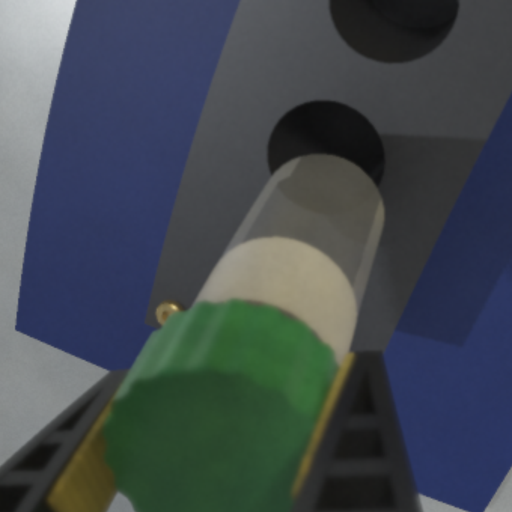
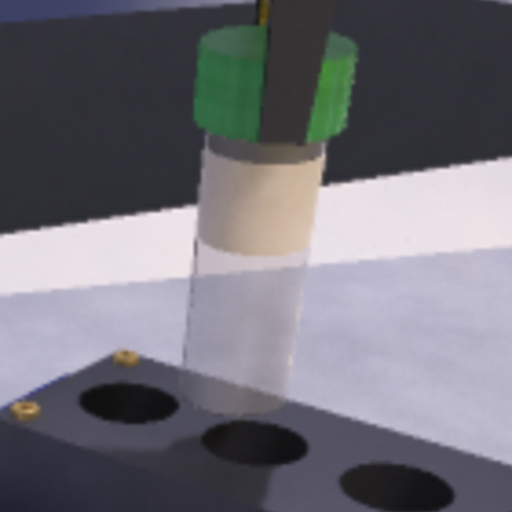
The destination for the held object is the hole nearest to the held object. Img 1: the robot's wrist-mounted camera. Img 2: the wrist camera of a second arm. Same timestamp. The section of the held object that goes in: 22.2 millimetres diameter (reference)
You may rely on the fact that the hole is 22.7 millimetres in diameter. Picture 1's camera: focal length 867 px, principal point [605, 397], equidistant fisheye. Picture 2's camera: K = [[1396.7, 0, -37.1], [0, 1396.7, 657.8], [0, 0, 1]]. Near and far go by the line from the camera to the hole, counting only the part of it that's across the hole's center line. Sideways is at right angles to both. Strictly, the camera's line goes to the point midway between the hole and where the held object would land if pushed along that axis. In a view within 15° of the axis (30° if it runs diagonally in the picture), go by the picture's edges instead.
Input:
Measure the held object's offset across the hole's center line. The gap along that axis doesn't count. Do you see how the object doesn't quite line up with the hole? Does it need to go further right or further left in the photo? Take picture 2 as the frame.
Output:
It needs to go further right.
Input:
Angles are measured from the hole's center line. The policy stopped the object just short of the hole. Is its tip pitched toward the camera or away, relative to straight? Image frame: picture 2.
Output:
Its tip is pitched away from the camera.
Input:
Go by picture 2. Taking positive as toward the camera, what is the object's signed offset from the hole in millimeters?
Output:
+2 mm
